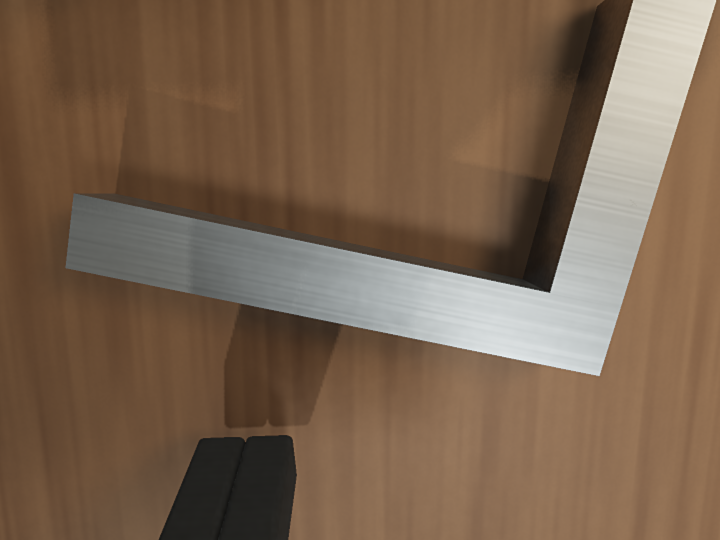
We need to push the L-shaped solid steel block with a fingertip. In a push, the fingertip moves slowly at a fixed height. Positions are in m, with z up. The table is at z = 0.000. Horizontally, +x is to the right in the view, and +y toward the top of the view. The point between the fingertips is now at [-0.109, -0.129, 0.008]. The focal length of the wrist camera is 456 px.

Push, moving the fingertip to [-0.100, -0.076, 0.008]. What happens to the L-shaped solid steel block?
It slides, and turns clockwise by about 20° (seen from above).

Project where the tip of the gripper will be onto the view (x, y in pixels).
[278, 219]

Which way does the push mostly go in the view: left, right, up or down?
up

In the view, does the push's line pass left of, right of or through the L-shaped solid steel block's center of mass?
Left of it

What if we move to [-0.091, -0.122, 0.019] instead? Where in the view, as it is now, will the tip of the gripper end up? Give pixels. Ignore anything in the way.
[323, 451]
